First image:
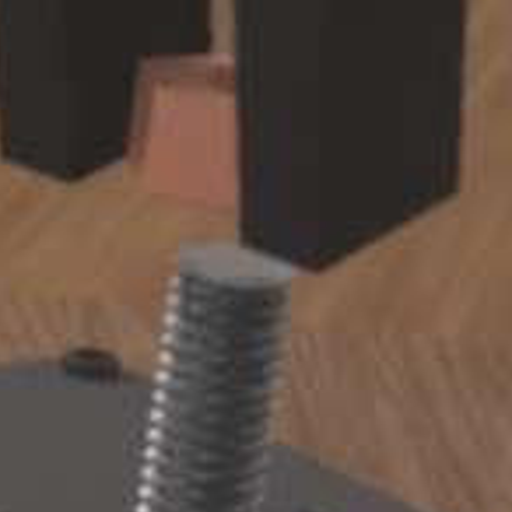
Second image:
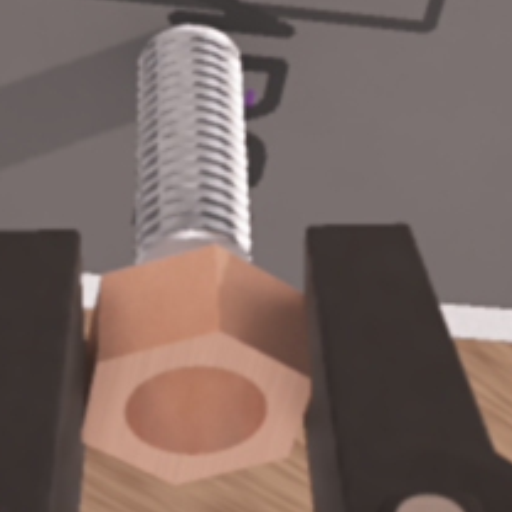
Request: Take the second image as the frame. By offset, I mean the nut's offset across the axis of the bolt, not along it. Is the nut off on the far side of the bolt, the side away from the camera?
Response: No

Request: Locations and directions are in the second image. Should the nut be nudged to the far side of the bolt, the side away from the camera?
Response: Yes
